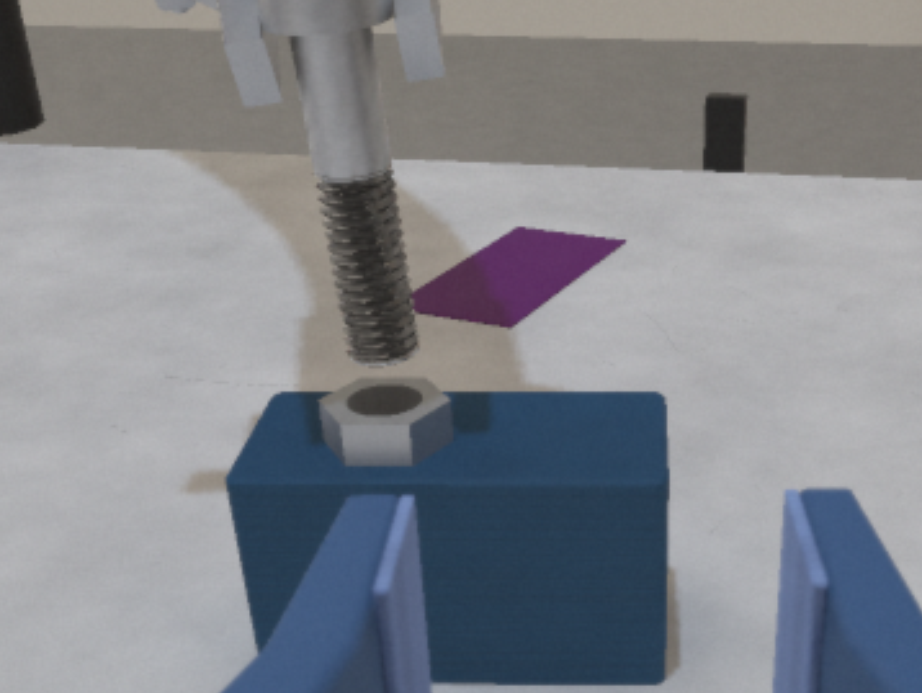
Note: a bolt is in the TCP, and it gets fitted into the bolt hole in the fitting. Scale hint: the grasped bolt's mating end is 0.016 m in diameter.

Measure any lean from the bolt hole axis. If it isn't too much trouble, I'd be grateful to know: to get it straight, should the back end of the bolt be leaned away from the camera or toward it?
Away

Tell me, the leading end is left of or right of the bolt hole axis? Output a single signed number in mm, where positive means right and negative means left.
+1.1

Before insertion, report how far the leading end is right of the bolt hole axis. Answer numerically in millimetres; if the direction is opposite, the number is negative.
+1.1

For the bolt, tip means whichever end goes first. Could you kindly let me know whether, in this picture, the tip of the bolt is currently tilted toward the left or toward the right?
The tip is tilted toward the right.

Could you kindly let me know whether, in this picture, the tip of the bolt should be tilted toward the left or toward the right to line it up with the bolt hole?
The tip should be tilted toward the left.

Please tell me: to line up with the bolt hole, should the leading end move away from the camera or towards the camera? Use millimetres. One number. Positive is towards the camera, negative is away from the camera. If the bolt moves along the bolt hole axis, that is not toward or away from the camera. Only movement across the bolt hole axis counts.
+1.6
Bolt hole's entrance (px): (384, 400)
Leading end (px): (384, 352)
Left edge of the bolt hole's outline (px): (345, 403)
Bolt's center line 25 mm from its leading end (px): (365, 239)
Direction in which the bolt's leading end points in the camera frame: [0.06, 0.82, 0.57]
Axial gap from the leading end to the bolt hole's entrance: 10.5 mm
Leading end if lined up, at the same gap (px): (379, 355)
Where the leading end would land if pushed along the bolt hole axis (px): (389, 396)
